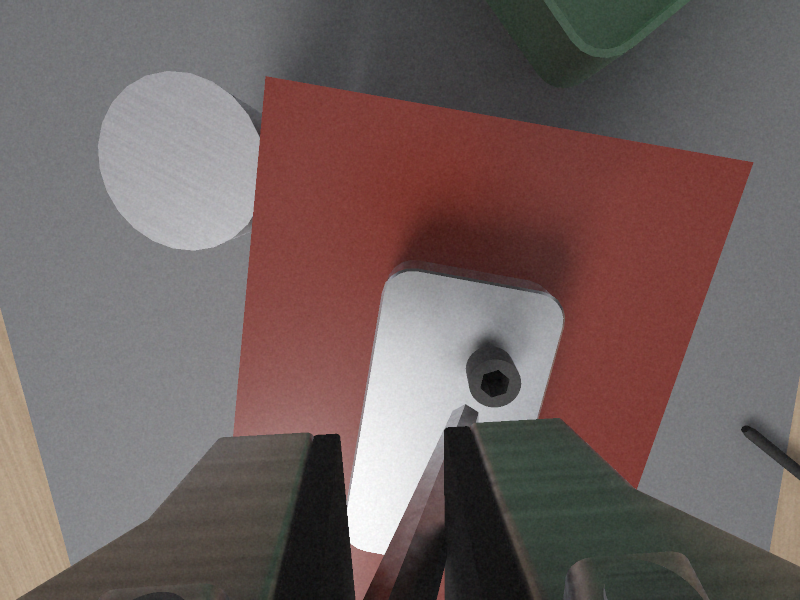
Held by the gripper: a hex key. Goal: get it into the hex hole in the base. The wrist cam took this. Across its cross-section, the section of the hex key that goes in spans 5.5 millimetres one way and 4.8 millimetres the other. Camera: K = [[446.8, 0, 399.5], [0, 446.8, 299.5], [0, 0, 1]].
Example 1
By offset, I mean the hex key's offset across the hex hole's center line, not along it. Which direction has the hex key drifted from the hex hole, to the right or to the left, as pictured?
It has drifted to the left.
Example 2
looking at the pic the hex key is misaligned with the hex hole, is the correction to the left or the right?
to the right
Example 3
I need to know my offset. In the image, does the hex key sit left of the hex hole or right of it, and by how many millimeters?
Left of it, 6.9 mm
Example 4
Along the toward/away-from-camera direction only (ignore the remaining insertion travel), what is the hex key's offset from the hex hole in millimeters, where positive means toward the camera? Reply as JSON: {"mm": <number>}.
{"mm": -2.2}
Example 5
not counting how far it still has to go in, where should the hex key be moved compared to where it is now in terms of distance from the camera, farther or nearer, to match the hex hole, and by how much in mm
nearer, 2.2 mm
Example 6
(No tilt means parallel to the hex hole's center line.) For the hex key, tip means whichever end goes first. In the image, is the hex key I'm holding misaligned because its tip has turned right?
Yes
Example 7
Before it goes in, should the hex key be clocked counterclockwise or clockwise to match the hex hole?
clockwise
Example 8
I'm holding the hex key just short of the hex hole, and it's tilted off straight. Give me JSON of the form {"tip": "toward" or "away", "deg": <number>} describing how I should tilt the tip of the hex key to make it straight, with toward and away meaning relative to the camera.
{"tip": "toward", "deg": 14}
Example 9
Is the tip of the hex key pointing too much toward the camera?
No
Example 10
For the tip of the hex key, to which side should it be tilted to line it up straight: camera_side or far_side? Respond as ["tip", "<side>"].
["tip", "camera_side"]
